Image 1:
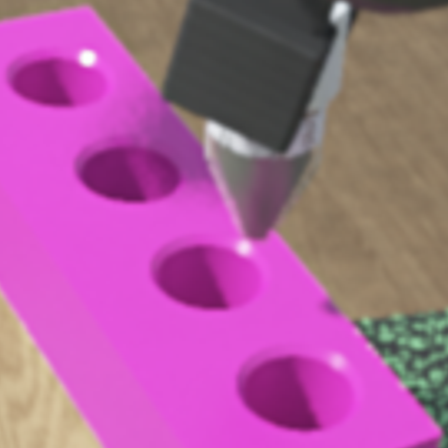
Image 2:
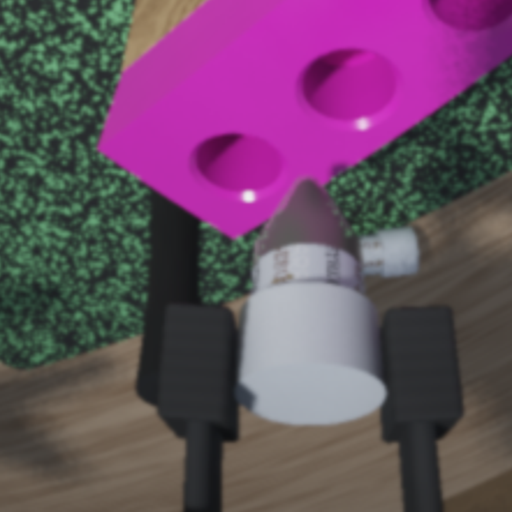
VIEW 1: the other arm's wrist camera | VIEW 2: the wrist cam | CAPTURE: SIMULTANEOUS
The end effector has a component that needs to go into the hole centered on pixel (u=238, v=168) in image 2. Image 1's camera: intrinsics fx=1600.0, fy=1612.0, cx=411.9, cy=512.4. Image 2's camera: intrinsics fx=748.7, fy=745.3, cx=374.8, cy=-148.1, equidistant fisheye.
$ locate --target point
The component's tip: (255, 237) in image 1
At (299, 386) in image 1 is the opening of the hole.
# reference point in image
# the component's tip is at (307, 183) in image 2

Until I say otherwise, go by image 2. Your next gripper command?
Shift the component 15 mm left and 15 mm away from the camera. Then guide it straight in.
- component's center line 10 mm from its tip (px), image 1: (259, 190)
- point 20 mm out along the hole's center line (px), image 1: (310, 297)
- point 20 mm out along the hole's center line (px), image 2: (231, 235)
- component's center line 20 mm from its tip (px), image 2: (308, 262)
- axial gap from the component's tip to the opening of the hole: 17 mm
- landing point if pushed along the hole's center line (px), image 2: (307, 126)
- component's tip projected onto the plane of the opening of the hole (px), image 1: (249, 313)
